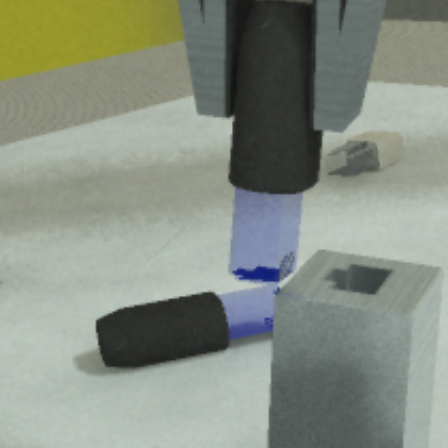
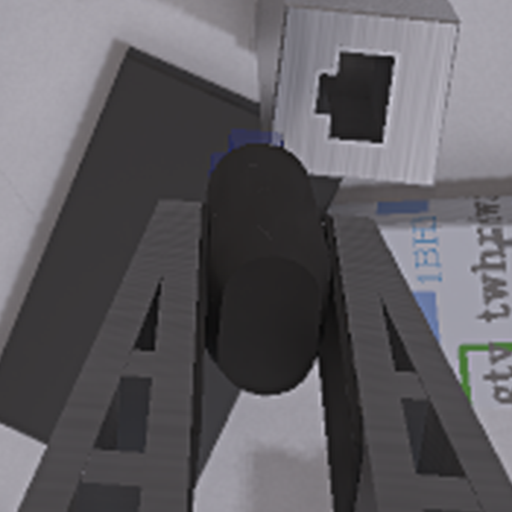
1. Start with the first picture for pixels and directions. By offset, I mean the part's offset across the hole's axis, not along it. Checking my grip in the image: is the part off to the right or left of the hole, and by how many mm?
Left, 15.8 mm

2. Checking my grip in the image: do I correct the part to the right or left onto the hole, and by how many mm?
Right, 15.8 mm

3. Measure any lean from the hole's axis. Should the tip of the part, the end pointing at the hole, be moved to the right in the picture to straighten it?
Yes

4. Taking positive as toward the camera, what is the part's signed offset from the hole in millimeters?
+6.9 mm

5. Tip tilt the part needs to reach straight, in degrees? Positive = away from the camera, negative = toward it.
+6.6°

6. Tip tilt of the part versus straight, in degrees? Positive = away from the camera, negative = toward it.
-6.6°
